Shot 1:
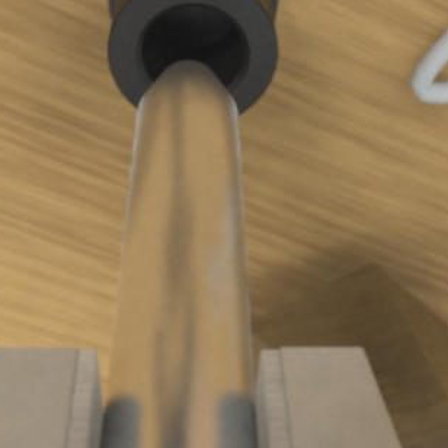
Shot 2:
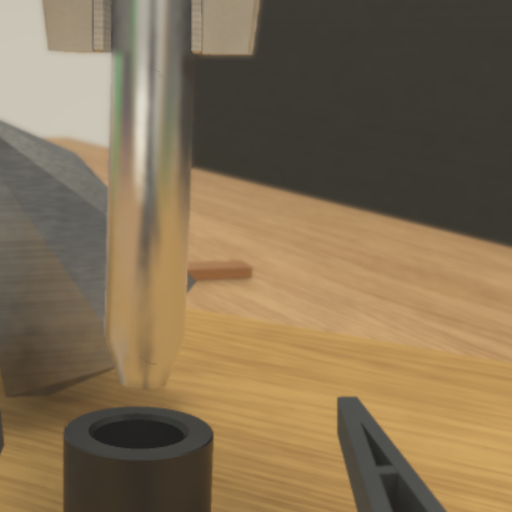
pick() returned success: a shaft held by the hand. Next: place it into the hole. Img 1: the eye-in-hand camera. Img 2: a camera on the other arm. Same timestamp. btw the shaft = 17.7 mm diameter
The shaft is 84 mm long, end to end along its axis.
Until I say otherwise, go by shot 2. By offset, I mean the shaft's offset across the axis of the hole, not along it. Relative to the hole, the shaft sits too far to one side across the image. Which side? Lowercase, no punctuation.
right
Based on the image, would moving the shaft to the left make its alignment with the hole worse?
No
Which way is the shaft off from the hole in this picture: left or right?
right
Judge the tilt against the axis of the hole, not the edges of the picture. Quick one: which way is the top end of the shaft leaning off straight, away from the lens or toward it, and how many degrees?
Away from the lens, 3°
